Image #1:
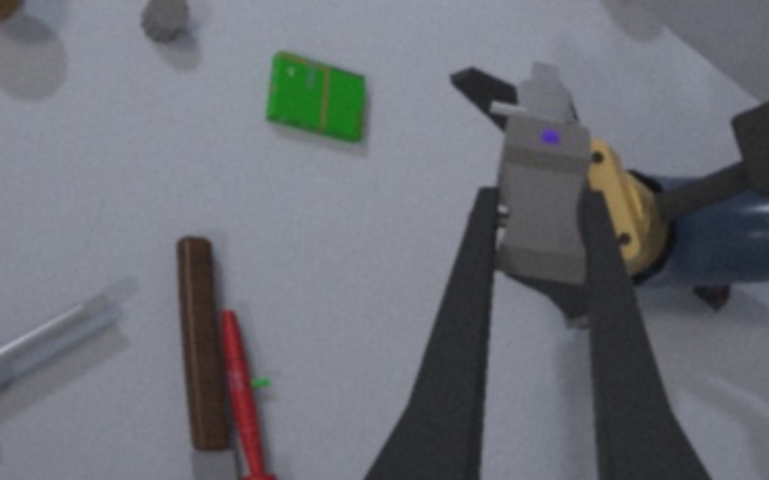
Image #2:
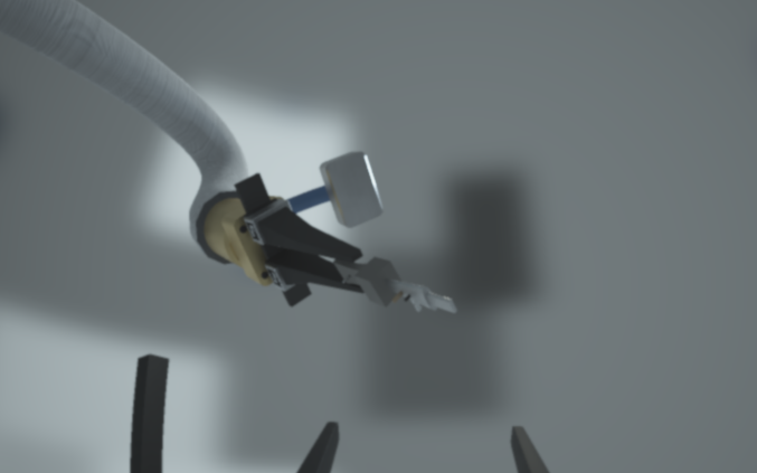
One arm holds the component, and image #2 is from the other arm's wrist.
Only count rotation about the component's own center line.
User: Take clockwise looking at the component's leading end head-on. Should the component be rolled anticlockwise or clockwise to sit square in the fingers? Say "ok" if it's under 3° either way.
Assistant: clockwise
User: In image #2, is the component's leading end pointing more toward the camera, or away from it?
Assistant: toward
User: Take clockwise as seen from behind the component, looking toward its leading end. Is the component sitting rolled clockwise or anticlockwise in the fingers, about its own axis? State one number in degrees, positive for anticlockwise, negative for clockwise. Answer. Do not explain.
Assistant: -10
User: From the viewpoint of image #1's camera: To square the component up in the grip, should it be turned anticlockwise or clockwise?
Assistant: anticlockwise
